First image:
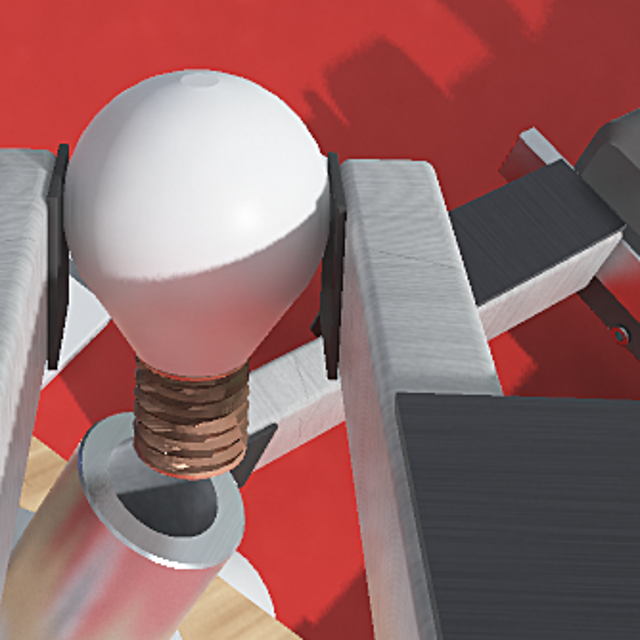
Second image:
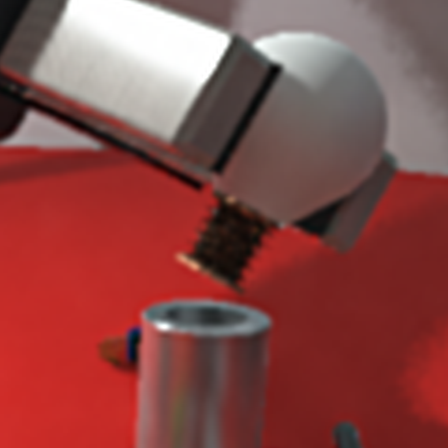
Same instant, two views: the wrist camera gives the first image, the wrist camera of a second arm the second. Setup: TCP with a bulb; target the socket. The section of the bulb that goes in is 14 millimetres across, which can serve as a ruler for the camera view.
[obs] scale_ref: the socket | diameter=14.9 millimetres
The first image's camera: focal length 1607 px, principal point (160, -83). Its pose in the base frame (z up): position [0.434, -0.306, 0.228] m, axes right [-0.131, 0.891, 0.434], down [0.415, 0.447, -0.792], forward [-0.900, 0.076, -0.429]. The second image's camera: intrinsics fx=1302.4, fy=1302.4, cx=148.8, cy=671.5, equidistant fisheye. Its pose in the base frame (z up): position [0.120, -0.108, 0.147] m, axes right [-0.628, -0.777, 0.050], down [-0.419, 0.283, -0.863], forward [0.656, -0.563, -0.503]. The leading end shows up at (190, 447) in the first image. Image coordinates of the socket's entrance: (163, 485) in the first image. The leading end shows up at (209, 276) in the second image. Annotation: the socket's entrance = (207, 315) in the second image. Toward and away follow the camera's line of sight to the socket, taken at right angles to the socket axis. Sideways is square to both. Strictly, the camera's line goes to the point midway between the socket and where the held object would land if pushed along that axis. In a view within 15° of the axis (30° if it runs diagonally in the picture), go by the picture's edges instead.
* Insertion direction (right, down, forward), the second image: [-0.05, 0.86, 0.50]

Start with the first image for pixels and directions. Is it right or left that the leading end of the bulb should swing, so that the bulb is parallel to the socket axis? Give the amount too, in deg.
27° left

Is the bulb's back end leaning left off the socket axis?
Yes
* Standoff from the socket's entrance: 0.7 cm
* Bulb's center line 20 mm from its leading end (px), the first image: (194, 298)
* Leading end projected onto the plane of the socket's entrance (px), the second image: (206, 315)
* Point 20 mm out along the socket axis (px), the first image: (238, 375)

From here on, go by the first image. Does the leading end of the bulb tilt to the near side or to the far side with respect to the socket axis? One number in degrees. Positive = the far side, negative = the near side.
-1
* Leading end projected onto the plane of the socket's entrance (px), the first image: (164, 485)
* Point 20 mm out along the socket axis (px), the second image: (214, 205)
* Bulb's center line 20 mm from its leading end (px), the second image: (265, 178)

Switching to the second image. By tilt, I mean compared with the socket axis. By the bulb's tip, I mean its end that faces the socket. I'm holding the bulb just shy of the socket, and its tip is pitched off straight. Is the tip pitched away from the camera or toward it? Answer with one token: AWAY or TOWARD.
TOWARD
